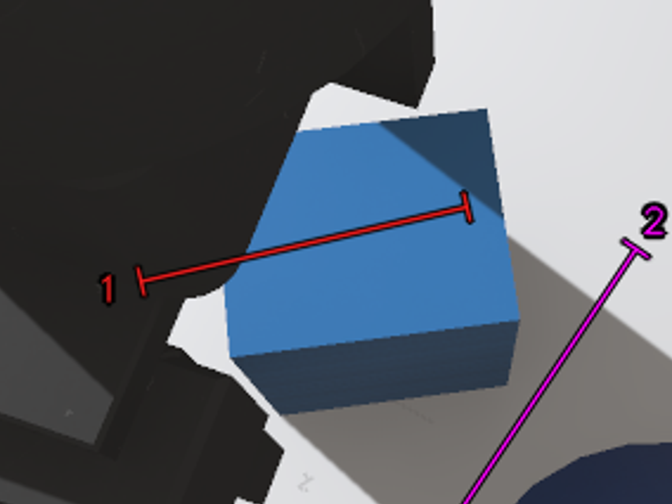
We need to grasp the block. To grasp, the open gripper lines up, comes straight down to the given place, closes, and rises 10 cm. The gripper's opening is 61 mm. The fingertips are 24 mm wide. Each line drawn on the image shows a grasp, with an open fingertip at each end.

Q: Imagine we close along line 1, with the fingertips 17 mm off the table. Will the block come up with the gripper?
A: No.
